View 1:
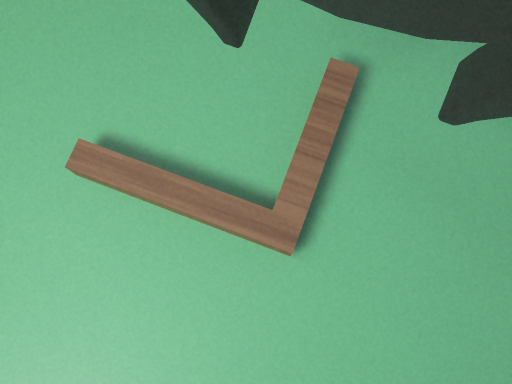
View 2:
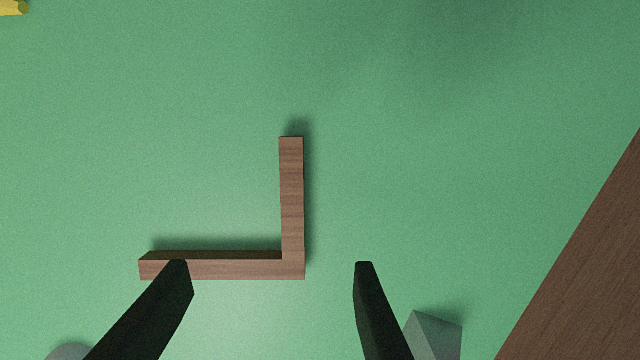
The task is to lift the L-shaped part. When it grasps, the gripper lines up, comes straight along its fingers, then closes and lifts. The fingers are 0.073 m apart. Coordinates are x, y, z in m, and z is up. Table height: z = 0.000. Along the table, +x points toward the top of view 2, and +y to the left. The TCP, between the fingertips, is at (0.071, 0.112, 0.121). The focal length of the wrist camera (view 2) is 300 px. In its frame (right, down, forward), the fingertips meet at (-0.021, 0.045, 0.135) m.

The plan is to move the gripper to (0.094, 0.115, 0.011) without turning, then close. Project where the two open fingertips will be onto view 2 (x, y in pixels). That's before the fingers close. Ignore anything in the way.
(243, 180) and (335, 181)

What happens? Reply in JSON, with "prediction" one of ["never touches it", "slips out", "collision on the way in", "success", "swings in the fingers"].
{"prediction": "success"}
